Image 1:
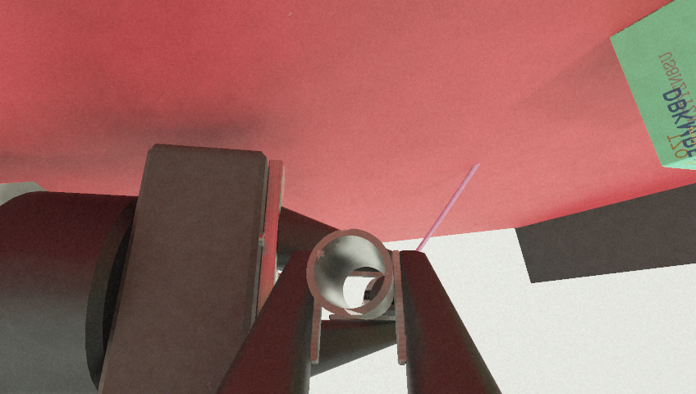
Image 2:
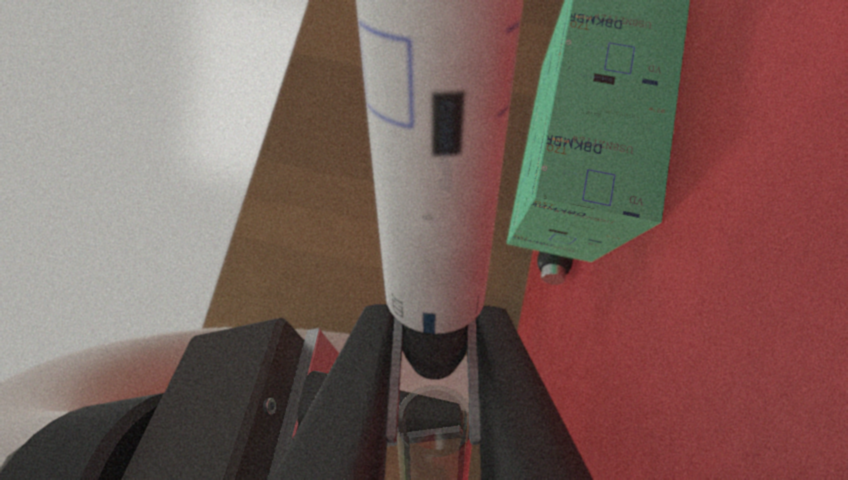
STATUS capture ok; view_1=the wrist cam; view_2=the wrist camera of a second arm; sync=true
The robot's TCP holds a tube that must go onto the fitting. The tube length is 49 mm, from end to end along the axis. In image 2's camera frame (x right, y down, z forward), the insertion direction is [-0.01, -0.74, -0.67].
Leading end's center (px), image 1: (366, 290)
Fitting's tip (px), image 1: (392, 293)
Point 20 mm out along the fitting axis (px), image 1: (397, 288)
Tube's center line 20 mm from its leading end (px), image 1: (360, 284)
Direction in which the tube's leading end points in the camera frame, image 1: [0.12, 0.33, 0.94]
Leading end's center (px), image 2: (434, 418)
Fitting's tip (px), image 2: (434, 357)
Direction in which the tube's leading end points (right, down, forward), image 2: [0.00, -0.80, -0.60]
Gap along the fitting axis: 11 mm
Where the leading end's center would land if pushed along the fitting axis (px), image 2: (435, 395)
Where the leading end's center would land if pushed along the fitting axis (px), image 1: (365, 292)

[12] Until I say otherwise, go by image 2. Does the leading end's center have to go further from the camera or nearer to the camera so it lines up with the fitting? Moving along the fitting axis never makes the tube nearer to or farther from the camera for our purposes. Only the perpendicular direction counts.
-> Further

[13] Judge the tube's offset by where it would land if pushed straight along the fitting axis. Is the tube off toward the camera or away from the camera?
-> toward the camera

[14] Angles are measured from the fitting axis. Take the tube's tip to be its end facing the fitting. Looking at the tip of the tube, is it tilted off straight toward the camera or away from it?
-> Away

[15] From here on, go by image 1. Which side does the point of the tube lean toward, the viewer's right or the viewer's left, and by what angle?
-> The viewer's right, 6°
